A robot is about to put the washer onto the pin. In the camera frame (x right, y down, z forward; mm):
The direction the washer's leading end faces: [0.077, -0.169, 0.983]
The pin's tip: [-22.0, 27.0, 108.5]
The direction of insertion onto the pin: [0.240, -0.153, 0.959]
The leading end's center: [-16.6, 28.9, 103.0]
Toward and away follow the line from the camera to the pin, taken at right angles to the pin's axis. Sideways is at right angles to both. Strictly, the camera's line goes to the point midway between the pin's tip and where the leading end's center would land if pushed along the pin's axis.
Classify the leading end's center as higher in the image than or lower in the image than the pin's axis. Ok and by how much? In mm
6 mm lower
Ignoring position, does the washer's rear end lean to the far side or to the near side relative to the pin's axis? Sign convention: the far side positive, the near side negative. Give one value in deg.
-6
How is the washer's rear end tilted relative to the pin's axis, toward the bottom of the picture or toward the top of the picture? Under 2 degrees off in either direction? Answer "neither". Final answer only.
Down
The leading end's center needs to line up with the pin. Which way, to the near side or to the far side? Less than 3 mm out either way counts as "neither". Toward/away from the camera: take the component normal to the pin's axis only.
Far side
